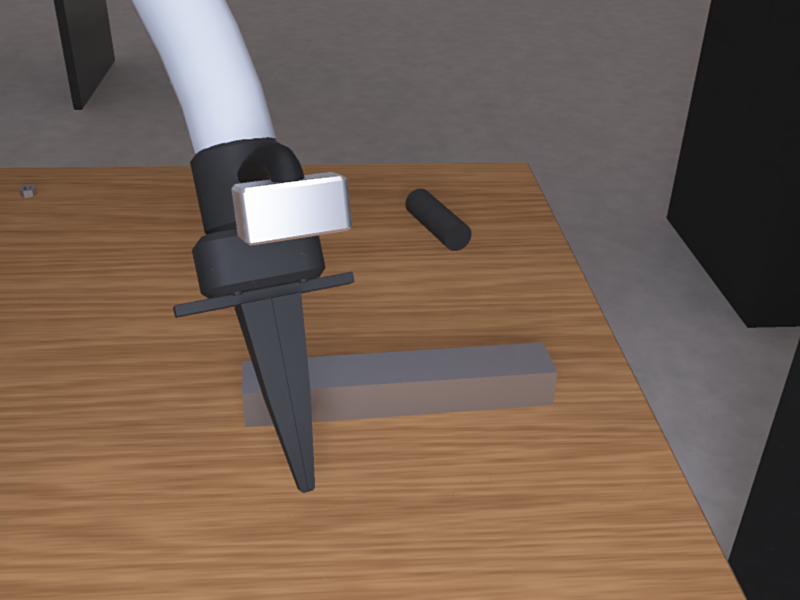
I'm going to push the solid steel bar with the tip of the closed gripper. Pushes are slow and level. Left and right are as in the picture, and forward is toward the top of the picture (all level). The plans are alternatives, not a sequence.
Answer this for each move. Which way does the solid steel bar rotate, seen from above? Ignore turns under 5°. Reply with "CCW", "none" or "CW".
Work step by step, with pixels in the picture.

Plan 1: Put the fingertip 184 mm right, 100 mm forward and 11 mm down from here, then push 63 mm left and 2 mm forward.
Center of mass: (399, 383)
Path: (619, 394) to (518, 390)
Looking along the push, its line passes 1 mm right of the center of mass.
That leaves almost no lever to turn it.
Answer: none

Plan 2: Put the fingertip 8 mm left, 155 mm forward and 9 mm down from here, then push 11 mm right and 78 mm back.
Center of mass: (399, 383)
Path: (316, 334) to (323, 409)
Looking along the push, its line passes 48 mm right of the center of mass.
Pushing on the right turns it counterclockwise.
Answer: CCW

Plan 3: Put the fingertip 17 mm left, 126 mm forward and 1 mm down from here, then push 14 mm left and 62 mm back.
Center of mass: (399, 383)
Path: (298, 349) to (263, 411)
Looking along the push, its line passes 68 mm right of the center of mass.
Pushing on the right turns it counterclockwise.
Answer: CCW

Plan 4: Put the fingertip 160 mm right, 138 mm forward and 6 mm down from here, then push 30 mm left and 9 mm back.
Center of mass: (399, 383)
Path: (570, 350) to (526, 357)
Looking along the push, its line passes 1 mm right of the center of mass.
That leaves almost no lever to turn it.
Answer: none

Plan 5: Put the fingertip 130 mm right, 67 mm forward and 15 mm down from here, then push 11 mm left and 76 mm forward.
Center of mass: (399, 383)
Path: (539, 431) to (507, 355)
Looking along the push, its line passes 77 mm right of the center of mass.
Pushing on the right turns it counterclockwise.
Answer: CCW

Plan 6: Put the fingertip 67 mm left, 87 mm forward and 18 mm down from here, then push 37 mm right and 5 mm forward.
Center of mass: (399, 383)
Path: (211, 407) to (273, 403)
The line of the push goes through the center of mass.
That leaves almost no lever to turn it.
Answer: none
